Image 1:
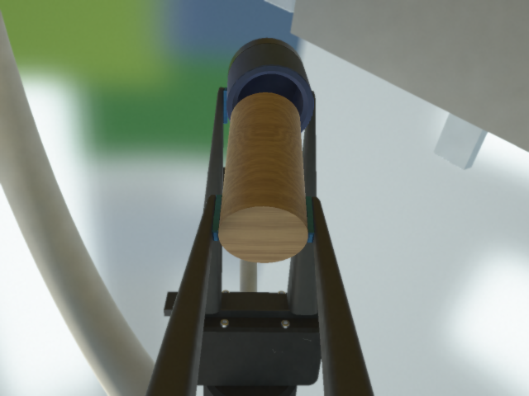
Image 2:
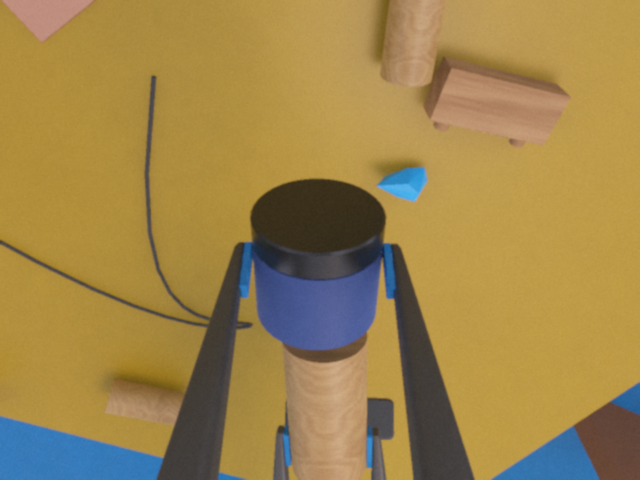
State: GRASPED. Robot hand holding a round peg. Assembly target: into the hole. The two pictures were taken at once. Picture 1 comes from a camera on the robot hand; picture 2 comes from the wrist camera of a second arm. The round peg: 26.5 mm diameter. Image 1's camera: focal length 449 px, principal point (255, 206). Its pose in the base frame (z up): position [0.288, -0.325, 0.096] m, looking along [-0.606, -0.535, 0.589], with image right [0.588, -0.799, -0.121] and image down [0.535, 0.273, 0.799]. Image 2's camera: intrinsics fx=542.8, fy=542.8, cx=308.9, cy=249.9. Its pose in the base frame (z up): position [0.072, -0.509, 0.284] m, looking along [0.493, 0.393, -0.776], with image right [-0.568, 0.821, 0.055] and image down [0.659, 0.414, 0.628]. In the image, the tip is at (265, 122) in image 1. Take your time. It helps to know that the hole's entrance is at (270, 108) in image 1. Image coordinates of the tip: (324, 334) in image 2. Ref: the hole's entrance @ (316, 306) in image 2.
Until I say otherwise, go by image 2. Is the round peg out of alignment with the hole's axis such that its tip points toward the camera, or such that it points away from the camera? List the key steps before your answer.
Tip at (324, 334)
50 mm back along its center line: (328, 449)
If it were straight, that would be at (321, 429)
The difference has a component of 20.8 px toward the camera
At about 2.48 px/mm, that's 20.8 / 2.48 = 8.4 mm
Its back end leans asin(8.4 / 50) = 10° that way, so its tip points away from the camera
Answer: away
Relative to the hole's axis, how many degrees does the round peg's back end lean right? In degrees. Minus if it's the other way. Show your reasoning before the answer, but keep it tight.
Tip at (324, 334)
50 mm back along its center line: (328, 449)
If it were straight, that would be at (321, 429)
The difference has a component of 7.4 px right
At about 2.79 px/mm, that's 7.4 / 2.79 = 2.7 mm
Its back end leans asin(2.7 / 50) = 3° that way, so its tip points left
Answer: 3
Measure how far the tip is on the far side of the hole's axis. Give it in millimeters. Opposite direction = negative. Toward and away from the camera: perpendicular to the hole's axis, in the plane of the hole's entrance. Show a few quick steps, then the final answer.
Image 2: tip at (324, 334), hole at (316, 306)
Image 1: tip at (265, 122), hole at (270, 108)
Let g be the gap along the axis, d the offset away from image 2's camera, and s the offset to the right in image 2
s ≈ 2.6 mm
In image 2 it looks 8.8 mm out along the axis: 0.72 g - 0.69 d + 0.01 s = 8.8
In image 1 it looks 5.1 mm out along the axis: 0.43 g - 0.89 d - 0.16 s = 5.1
Solving: g = 11.6 mm, d = -0.6 mm
Answer: -0.6
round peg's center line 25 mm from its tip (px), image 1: (264, 166)
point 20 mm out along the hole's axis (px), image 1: (273, 131)
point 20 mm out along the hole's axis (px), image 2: (315, 351)
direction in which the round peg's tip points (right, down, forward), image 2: [-0.04, -0.88, -0.47]
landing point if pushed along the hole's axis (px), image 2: (325, 307)
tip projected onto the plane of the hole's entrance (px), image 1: (263, 109)
